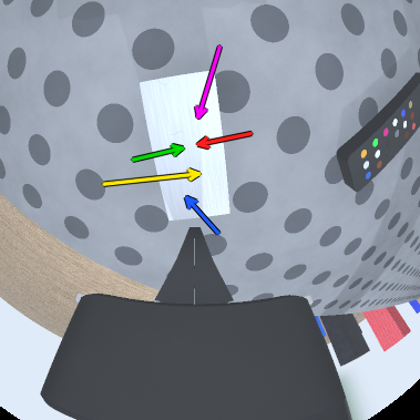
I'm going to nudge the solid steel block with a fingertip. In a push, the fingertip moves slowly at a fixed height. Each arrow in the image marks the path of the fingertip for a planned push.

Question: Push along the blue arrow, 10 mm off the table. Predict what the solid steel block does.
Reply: It slides, and turns clockwise by about 10° (seen from above).
